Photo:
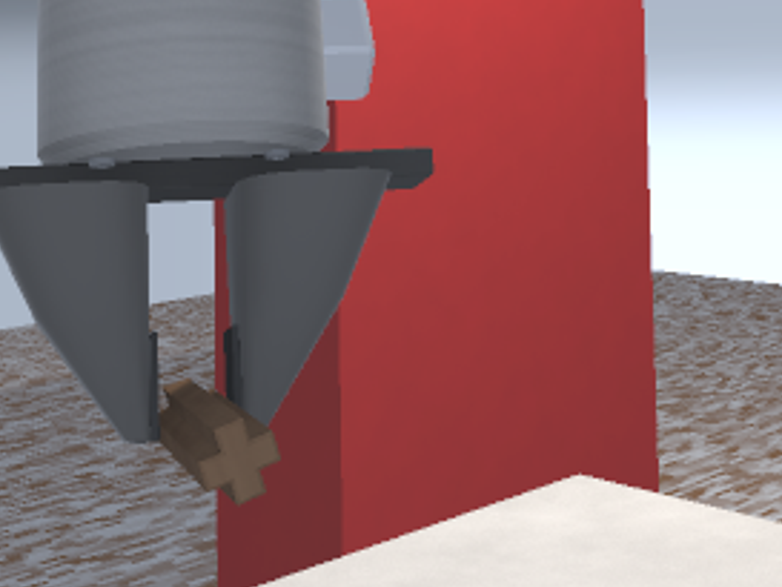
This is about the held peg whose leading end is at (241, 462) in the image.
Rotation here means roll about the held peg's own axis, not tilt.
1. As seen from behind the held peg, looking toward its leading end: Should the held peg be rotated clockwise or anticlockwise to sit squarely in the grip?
anticlockwise
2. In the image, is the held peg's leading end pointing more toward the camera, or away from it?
toward
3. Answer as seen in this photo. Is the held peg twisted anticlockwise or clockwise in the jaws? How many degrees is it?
17 degrees anticlockwise
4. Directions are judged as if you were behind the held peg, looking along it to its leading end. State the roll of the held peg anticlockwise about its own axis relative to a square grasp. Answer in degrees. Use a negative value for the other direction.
-17
